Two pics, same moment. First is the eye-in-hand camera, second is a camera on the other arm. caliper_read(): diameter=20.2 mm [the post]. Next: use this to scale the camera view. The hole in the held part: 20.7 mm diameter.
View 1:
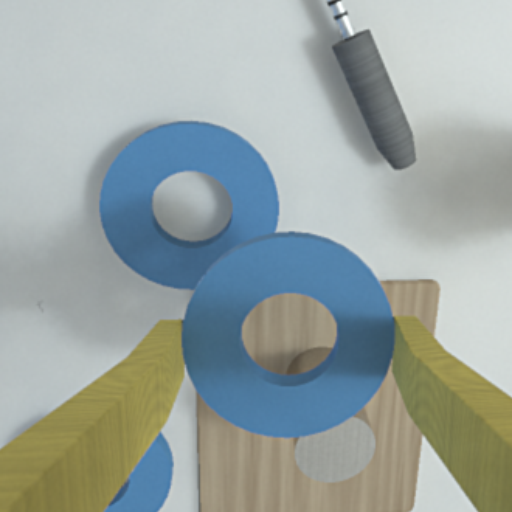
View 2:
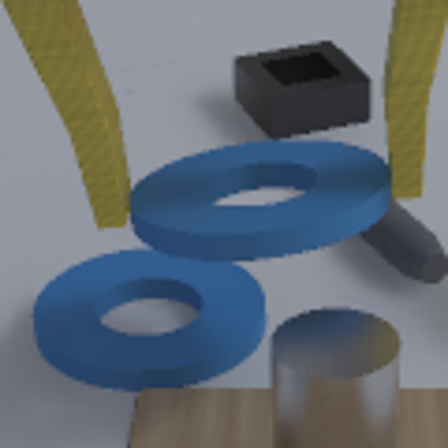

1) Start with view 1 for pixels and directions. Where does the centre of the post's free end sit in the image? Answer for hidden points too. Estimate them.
(335, 449)
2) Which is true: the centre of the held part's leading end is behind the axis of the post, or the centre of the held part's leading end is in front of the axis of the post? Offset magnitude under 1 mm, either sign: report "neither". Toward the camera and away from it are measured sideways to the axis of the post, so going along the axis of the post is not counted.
in front
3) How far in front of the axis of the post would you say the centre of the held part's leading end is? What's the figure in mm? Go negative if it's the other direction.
37.7
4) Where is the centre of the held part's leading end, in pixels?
(289, 330)
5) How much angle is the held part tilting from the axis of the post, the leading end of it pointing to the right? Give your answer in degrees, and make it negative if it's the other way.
4
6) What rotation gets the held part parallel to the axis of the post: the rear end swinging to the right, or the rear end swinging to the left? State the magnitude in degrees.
4° right
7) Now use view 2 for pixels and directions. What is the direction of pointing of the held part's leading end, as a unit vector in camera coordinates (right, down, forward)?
[0.12, 0.87, 0.48]
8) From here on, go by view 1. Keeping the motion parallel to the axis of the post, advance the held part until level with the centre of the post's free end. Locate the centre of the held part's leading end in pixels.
(288, 322)
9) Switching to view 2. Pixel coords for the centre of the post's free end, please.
(335, 342)
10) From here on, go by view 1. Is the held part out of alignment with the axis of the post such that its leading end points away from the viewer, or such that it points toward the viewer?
away
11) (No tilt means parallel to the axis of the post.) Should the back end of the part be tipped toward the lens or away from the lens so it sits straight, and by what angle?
Away from the lens, 8°
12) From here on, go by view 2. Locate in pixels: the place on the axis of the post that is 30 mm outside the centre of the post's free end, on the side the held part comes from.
(335, 166)
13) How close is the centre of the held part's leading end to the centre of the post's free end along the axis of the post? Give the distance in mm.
3.6 mm
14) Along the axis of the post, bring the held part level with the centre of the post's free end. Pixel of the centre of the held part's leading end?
(262, 228)
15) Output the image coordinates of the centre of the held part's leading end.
(261, 210)
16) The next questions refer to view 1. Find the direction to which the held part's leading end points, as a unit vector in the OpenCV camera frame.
[-0.07, -0.16, 0.99]
